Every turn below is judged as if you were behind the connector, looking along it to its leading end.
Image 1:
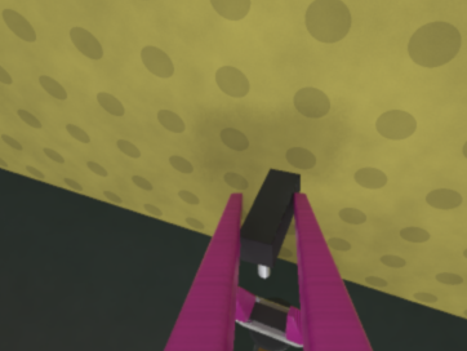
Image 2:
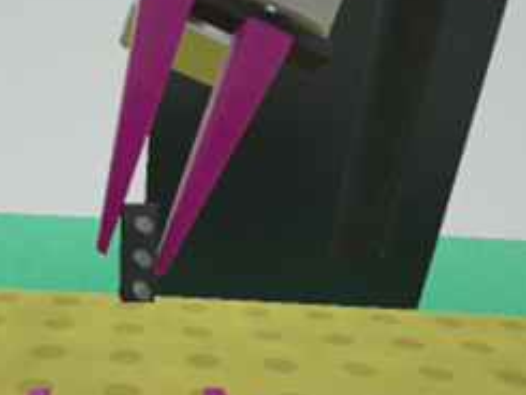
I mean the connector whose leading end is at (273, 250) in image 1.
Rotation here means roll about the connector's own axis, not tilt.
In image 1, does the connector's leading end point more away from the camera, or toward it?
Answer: Away
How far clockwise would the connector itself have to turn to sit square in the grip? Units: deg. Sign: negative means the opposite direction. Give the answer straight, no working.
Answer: -19
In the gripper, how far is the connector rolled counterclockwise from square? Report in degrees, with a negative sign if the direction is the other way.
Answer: -19
